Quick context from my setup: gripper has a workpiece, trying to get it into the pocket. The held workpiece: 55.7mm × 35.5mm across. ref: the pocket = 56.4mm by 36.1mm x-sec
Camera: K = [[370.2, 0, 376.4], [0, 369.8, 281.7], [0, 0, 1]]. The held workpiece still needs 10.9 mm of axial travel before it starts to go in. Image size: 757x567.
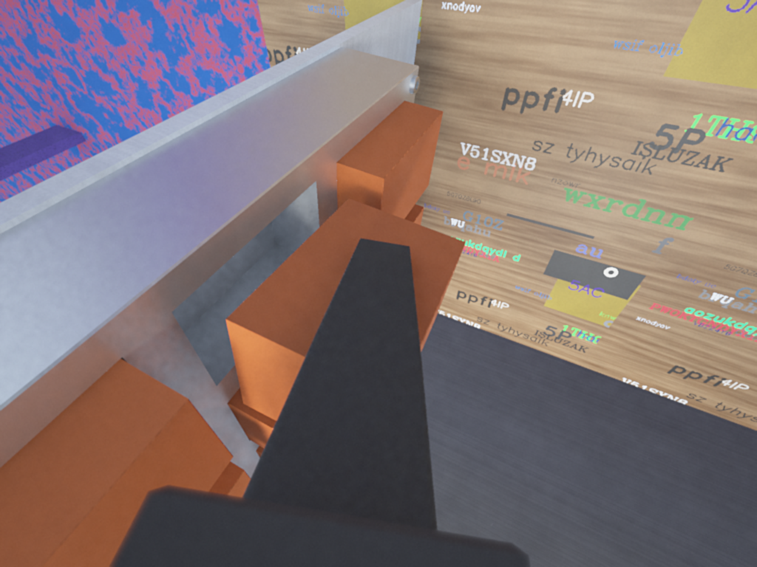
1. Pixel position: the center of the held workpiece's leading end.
(299, 293)
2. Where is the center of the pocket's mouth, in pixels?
(267, 280)
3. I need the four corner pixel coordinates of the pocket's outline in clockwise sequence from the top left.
(171, 312), (316, 180), (321, 262), (216, 386)
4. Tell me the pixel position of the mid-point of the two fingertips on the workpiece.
(375, 296)
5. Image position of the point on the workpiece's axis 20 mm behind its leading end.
(361, 321)
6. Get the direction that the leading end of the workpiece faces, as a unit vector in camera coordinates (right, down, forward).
[-0.91, -0.38, 0.19]
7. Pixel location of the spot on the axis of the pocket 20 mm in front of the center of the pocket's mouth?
(326, 306)
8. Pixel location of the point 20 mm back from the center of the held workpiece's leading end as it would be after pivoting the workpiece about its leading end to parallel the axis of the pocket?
(360, 321)
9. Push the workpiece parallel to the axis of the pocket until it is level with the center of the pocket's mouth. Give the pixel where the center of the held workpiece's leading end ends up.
(268, 279)
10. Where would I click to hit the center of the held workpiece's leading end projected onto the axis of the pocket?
(298, 294)
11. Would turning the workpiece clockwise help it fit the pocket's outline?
No.
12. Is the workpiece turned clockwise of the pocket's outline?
Yes.
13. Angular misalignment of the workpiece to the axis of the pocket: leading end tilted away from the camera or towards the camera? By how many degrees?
Towards, 3°
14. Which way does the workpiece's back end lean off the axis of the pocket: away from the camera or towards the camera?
Away
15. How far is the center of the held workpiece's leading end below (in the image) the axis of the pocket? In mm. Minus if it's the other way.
-0.2
